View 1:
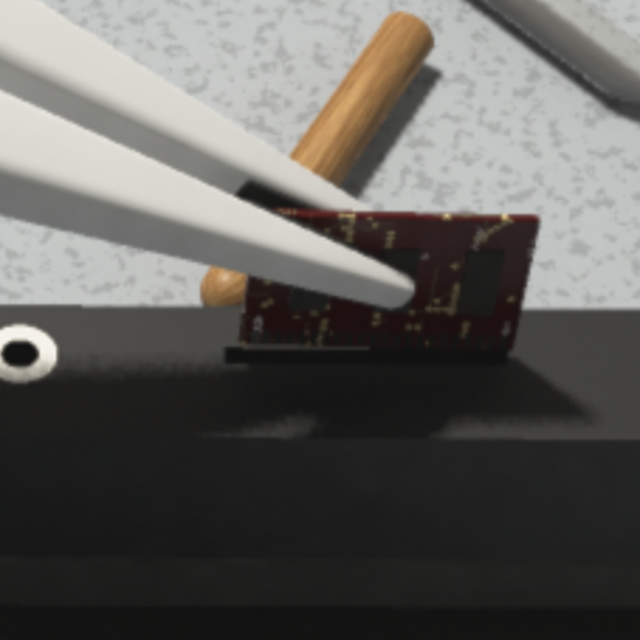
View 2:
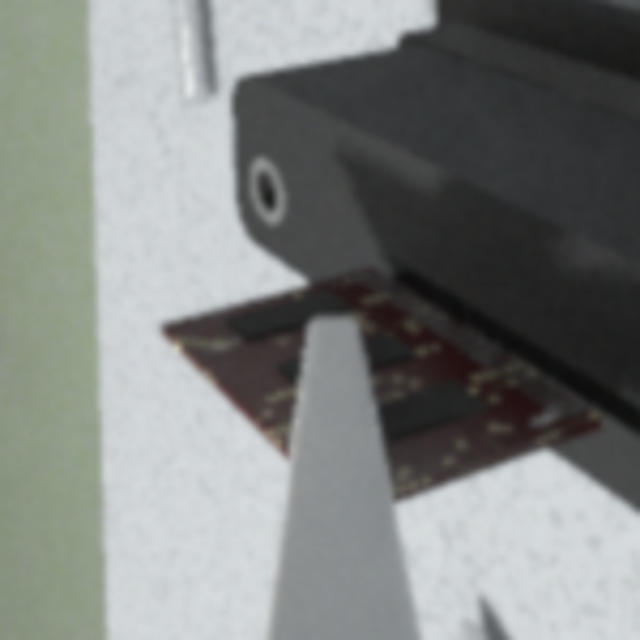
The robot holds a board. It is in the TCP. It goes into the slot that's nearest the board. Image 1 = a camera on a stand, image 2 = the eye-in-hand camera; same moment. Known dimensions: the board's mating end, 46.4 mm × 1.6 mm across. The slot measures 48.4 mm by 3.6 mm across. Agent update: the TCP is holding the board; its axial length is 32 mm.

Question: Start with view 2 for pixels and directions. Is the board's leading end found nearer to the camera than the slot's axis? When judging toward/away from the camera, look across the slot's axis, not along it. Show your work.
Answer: View 2: leading end at (474, 338), slot at (501, 336)
View 1: leading end at (375, 344), slot at (367, 356)
Let g be the gap along the axis, d the offset away from view 2's camera, and s the offset downward in view 2
s ≈ -0.8 mm
In view 2 it looks 3.1 mm out along the axis: 0.83 g + 0.56 d = 3.1
In view 1 it looks 1.3 mm across the axis (right is positive): 0.74 d - 0.67 s = 1.3
Solving: g = 3.0 mm, d = 1.0 mm
Final answer: no

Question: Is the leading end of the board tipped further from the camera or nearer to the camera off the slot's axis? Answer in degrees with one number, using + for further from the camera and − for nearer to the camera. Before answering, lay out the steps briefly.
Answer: If it were straight, the board would be seen about 57° from end-on
It's seen about 59° from end-on
Its back end leans 59 - 57 = 2° further from the camera, so its leading end points nearer to the camera
Final answer: -2

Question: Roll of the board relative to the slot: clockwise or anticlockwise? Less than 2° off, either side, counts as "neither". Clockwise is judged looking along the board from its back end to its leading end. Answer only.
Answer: neither
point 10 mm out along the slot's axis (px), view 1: (371, 317)
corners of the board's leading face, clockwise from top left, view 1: (240, 338), (509, 344), (510, 351), (241, 345)
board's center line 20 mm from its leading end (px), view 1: (389, 264)
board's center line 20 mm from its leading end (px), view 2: (332, 381)
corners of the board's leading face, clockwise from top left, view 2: (376, 267), (600, 414), (599, 427), (376, 278)
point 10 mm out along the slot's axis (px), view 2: (434, 357)
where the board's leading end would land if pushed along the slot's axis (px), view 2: (494, 331)
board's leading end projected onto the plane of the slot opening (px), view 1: (374, 356)

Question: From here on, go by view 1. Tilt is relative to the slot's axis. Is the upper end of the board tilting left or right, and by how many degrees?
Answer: Right, 2 degrees
